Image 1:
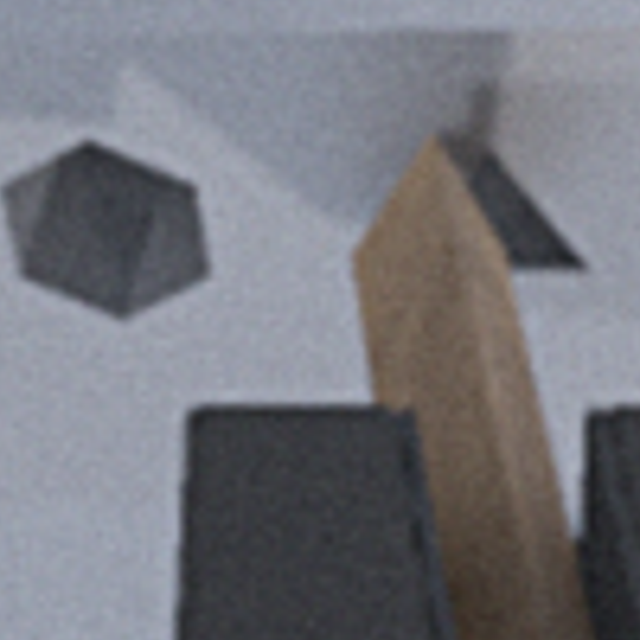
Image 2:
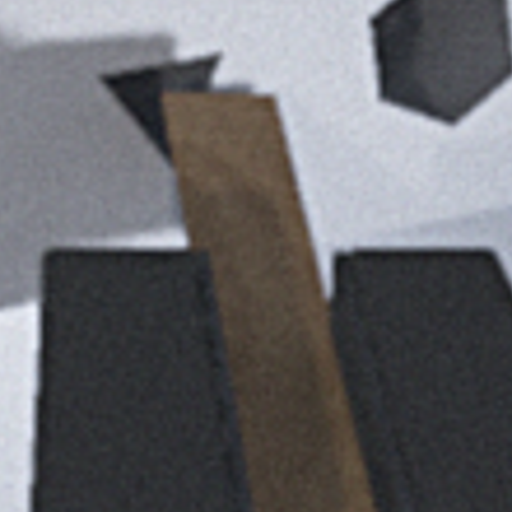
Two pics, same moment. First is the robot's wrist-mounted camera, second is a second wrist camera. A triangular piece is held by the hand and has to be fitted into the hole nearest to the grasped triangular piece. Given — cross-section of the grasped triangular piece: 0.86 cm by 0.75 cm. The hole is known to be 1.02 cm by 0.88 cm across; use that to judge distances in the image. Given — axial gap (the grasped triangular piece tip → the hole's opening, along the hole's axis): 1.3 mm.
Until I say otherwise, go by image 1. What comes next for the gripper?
Swing the triangular piece's rear end 10° left and 14° away from the camera, pivoting on its leading end. Roll it 8° counterclockwise, as seen from its rear end. Shift the triangular piece 3.9 mm right and 1.3 mm away from the camera. Then push it straight in.
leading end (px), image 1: (429, 214)
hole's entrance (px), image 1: (498, 231)
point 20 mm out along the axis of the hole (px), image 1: (459, 473)
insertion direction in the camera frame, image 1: [0.19, -0.55, 0.81]
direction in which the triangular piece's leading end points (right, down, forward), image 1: [0.00, -0.35, 0.94]
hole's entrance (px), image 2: (166, 100)
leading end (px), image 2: (218, 123)
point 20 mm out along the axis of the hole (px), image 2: (242, 159)
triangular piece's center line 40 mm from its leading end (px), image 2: (274, 404)
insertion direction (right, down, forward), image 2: [-0.19, -0.13, 0.97]
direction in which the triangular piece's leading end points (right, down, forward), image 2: [0.00, -0.35, 0.94]
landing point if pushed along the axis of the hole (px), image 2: (213, 119)
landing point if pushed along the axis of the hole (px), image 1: (431, 199)

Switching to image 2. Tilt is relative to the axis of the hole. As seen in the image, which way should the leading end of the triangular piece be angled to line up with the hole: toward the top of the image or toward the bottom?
bottom
